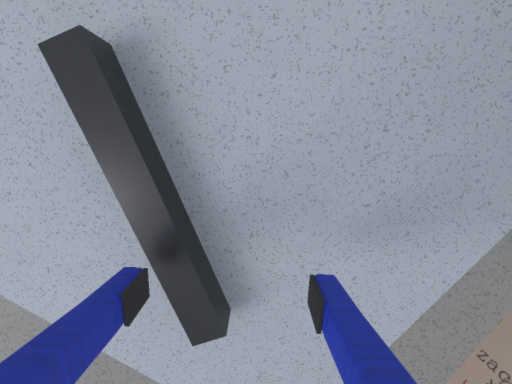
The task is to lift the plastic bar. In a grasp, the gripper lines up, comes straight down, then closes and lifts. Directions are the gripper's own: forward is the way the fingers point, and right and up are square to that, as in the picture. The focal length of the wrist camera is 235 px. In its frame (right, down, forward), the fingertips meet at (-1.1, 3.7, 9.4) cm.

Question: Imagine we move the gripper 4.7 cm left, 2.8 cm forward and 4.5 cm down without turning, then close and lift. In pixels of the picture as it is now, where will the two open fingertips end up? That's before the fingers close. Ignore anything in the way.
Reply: (93, 320) and (207, 324)

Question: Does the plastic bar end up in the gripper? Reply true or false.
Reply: false

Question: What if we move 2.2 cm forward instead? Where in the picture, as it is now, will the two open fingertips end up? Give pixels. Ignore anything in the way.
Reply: (169, 255) and (299, 260)

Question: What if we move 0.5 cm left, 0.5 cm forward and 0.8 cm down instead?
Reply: (144, 291) and (292, 297)

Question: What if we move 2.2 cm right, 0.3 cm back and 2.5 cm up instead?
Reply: (201, 227) and (375, 234)

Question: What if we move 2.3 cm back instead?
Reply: (116, 325) and (323, 333)

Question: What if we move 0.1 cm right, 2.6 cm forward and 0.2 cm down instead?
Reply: (173, 255) and (298, 259)
